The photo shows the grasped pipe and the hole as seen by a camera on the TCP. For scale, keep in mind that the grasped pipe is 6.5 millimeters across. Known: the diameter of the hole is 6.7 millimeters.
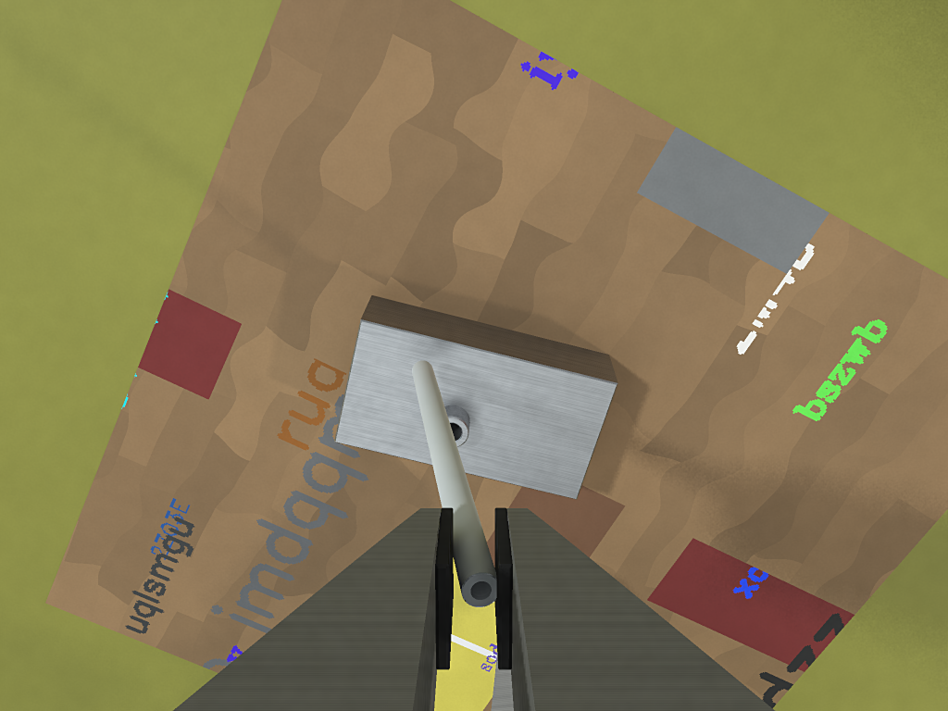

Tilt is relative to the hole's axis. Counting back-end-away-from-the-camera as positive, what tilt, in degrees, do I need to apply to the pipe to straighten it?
8 degrees

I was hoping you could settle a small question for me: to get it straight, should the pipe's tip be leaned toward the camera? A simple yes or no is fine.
Yes

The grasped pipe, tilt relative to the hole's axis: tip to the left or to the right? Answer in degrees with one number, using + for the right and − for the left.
-8

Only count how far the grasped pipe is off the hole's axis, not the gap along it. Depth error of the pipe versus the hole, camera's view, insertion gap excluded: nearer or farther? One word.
nearer
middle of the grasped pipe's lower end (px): [422, 370]
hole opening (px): [451, 432]
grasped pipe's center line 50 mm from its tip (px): [438, 429]
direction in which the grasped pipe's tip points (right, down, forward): [-0.14, -0.28, 0.95]
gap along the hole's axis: 0.30 cm
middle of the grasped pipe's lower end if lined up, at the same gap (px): [450, 437]
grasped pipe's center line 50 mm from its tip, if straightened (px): [404, 450]
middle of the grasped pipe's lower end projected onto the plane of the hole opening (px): [423, 366]
